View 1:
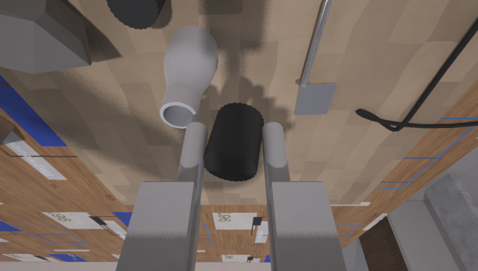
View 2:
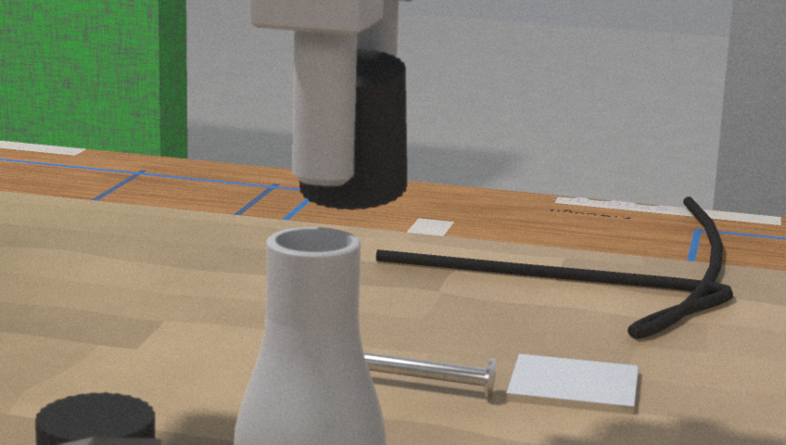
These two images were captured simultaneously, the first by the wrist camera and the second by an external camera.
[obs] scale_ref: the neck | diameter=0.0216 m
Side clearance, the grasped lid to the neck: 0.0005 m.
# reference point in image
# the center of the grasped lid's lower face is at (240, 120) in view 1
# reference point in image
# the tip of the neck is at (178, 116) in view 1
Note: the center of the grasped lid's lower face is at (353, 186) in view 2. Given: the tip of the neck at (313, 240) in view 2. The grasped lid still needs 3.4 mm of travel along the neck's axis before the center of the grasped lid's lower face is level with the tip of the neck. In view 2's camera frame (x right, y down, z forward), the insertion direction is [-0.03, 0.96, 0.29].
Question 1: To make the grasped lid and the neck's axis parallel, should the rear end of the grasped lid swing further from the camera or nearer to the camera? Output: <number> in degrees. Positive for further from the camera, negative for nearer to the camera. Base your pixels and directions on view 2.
9.3

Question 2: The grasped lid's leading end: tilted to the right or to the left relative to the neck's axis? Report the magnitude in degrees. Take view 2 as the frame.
right, 3.0 degrees

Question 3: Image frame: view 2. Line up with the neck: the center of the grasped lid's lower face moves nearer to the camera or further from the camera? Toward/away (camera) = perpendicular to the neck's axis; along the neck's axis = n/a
nearer
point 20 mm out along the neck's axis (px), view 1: (172, 144)
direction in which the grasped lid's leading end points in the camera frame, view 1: [0.17, -0.76, 0.63]
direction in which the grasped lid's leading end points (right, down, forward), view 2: [0.02, 0.90, 0.44]
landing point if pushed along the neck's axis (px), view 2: (353, 199)
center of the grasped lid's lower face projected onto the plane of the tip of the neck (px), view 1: (240, 116)

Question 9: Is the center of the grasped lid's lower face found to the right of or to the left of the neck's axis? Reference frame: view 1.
right

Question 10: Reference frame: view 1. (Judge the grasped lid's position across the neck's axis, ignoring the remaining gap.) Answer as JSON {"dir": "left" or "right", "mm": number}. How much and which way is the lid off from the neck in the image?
{"dir": "right", "mm": 35.0}
